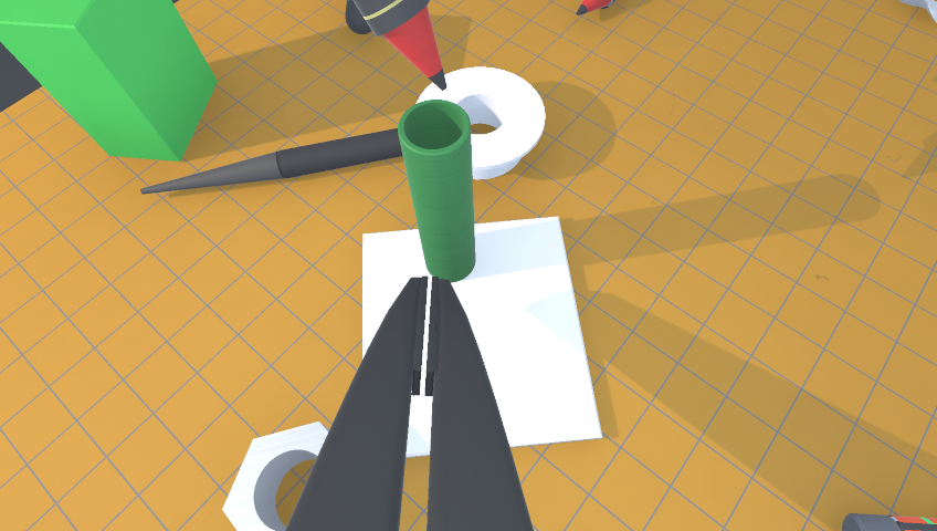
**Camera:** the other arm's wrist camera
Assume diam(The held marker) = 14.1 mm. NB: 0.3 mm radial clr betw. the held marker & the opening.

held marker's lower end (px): (444, 88)
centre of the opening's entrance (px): (434, 125)
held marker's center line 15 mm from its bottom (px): (409, 29)
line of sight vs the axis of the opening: 43°
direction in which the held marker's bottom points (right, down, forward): [0.48, 0.68, 0.56]
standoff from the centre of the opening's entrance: 7.7 mm
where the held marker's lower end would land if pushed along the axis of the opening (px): (446, 112)

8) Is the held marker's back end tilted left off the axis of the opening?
yes

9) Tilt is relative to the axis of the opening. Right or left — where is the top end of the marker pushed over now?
It is pushed over to the left.

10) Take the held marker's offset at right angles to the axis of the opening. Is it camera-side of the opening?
No.

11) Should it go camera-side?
Yes.

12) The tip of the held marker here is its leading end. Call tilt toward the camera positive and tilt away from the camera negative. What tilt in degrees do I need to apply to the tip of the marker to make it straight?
-25°

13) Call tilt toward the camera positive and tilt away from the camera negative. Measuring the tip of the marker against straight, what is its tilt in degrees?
+25°

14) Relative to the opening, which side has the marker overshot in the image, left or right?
Right

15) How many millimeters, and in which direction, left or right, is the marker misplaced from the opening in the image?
3.4 mm, right
